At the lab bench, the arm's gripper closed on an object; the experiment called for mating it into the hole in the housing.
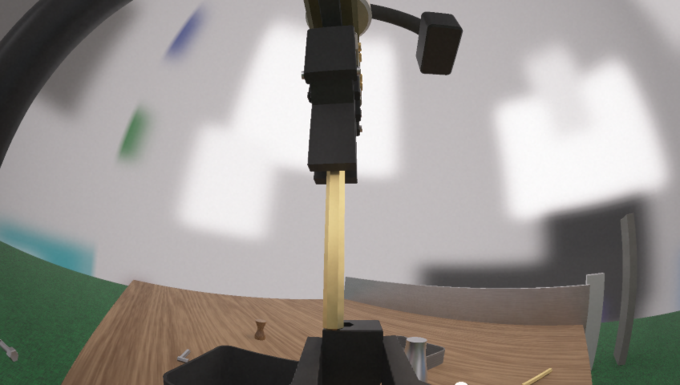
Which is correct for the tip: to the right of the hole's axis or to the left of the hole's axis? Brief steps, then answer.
Tip at (333, 328), hole at (344, 324)
Gap along the axis ≈ 1.5 mm
Pushed straight in, it lands at (333, 331)
Its miss has a component of 11.3 px left
Scale that way ≈ 2.35 px/mm
Offset = 11.3 / 2.35 = 4.8 mm
Answer: Left
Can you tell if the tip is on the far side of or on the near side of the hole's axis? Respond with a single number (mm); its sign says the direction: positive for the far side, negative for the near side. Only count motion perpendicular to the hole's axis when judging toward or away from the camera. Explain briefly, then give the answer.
Tip at (333, 328), hole at (344, 324)
Gap along the axis ≈ 1.5 mm
Pushed straight in, it lands at (333, 331)
Its miss has a component of 7.5 px to the near side
Scale that way ≈ 0.64 px/mm
Offset = 7.5 / 0.64 = 11.7 mm
Answer: -11.7
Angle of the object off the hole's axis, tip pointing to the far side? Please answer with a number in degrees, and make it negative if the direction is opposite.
-7
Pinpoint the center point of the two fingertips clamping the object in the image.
(334, 174)
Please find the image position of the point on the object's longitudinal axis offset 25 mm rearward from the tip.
(333, 269)
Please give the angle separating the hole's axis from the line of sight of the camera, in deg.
74 degrees
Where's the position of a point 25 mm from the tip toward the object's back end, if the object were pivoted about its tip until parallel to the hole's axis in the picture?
(334, 269)
